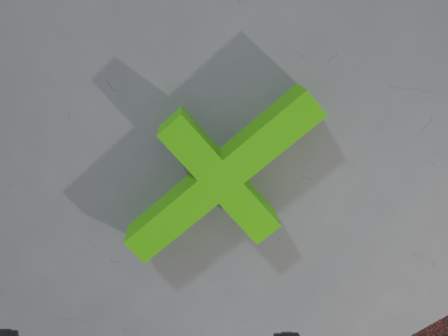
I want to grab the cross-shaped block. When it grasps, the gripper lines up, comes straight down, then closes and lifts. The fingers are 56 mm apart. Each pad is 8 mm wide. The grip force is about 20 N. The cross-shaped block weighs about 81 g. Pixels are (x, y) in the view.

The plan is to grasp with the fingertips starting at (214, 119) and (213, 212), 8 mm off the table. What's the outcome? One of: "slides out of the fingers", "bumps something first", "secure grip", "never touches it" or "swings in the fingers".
secure grip
